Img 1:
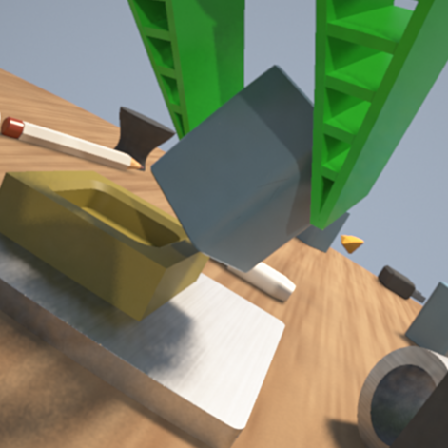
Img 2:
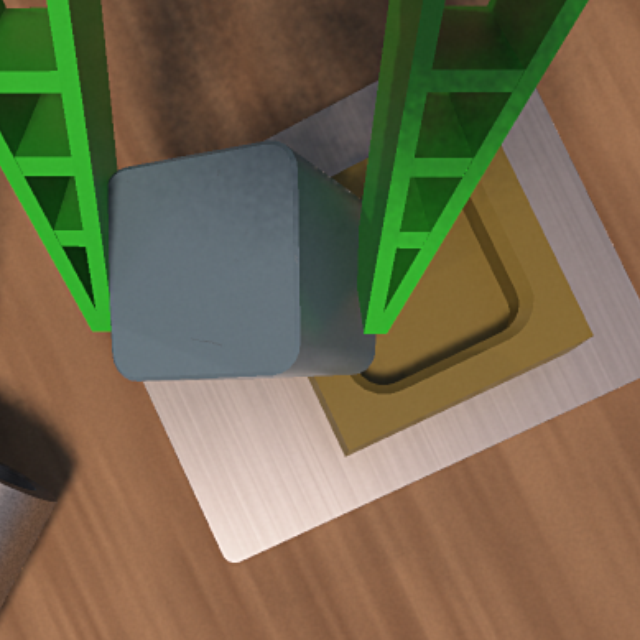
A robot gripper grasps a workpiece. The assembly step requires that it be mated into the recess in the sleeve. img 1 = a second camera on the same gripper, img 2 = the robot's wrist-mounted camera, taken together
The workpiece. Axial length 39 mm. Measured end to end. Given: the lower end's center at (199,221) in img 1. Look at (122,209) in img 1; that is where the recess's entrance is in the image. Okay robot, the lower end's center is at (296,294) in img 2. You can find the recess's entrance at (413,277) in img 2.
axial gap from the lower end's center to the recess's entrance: 8.6 mm
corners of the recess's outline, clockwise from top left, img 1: (46,184), (101,182), (188,232), (149,246)
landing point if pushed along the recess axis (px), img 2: (297,308)
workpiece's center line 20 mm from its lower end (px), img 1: (262,170)
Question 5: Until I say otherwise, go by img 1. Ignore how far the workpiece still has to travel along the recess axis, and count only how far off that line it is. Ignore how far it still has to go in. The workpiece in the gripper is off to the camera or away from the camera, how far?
To the camera, 10.1 mm.
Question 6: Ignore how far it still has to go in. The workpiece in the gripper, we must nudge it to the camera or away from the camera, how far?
Away from the camera, 10.1 mm.
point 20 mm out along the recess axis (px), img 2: (431,237)
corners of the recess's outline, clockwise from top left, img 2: (298,240), (457,159), (532,316), (370,393)
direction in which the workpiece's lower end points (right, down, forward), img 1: [-0.78, 0.56, 0.28]
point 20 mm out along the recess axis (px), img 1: (156,142)
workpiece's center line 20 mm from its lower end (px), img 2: (251,283)
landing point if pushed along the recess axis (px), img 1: (183,251)
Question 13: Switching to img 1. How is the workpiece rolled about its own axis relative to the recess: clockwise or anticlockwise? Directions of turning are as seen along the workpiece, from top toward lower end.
clockwise
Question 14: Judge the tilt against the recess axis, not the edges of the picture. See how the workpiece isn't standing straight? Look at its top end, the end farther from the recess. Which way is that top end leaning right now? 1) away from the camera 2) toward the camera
2
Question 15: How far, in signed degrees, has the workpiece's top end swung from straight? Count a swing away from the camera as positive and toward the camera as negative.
-5°
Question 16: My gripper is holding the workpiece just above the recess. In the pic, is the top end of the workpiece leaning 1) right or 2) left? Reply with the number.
1
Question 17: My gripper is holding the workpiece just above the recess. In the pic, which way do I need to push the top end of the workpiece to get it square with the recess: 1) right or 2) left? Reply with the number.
2
